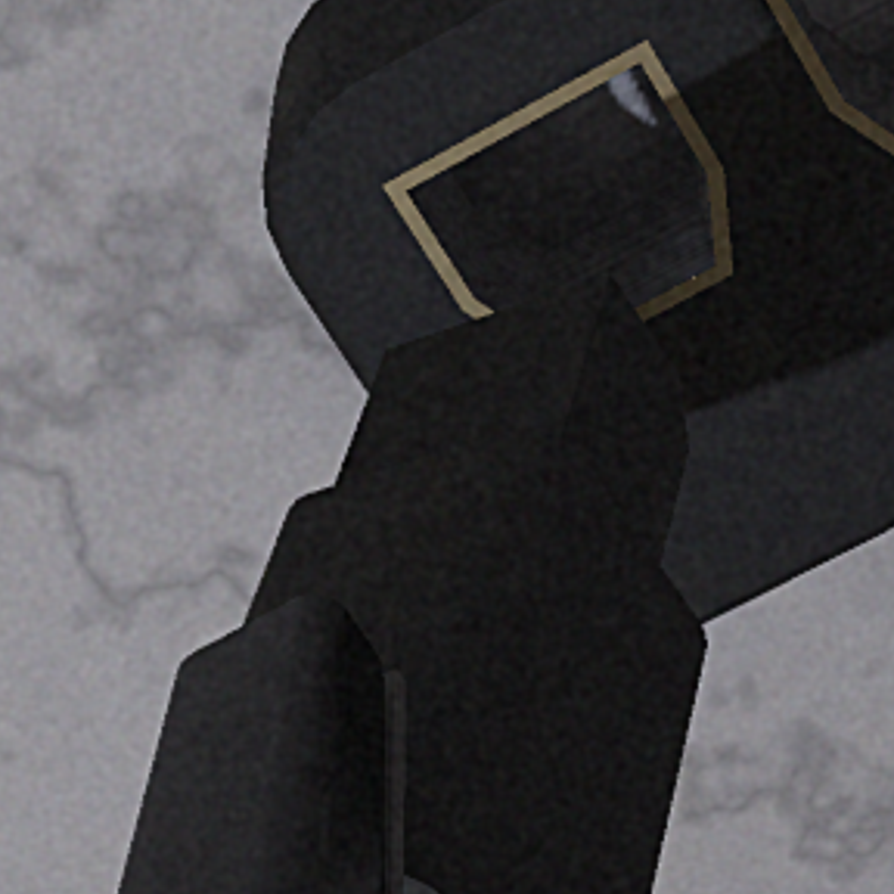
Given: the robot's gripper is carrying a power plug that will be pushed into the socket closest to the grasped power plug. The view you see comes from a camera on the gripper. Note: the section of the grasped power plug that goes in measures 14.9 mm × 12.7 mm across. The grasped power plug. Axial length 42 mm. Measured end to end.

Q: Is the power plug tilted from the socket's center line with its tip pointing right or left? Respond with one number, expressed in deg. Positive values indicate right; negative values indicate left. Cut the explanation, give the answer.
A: 15

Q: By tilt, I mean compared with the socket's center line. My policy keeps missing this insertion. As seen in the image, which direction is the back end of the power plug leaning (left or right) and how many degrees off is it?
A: Left, 15 degrees

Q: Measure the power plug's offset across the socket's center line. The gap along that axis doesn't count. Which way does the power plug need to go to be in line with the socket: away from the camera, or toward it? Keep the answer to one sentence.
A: It needs to go toward the camera.

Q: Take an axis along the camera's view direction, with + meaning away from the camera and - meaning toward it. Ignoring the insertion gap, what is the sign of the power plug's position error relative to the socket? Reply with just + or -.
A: +

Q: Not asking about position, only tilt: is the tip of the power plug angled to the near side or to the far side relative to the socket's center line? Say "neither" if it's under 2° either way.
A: near side

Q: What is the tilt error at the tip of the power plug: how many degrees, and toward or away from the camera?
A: 15° toward the camera
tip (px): (554, 390)
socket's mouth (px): (578, 218)
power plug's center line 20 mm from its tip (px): (474, 648)
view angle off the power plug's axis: 43°
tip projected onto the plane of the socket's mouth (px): (548, 324)
